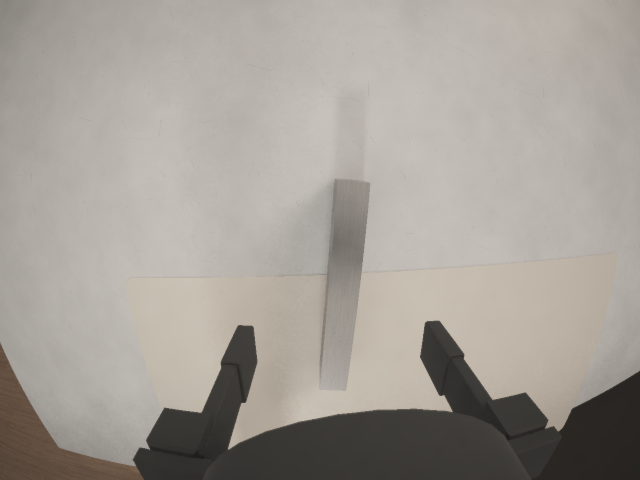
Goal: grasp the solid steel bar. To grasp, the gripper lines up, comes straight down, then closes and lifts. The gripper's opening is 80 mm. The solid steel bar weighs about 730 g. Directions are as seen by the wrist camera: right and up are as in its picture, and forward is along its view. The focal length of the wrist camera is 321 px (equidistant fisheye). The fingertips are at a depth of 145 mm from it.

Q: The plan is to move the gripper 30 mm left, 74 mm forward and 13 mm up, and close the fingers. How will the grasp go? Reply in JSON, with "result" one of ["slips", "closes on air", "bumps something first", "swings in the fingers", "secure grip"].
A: {"result": "bumps something first"}

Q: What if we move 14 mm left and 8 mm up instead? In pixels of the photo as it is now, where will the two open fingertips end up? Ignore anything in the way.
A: (226, 328) and (394, 326)

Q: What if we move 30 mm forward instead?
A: (266, 327) and (406, 324)
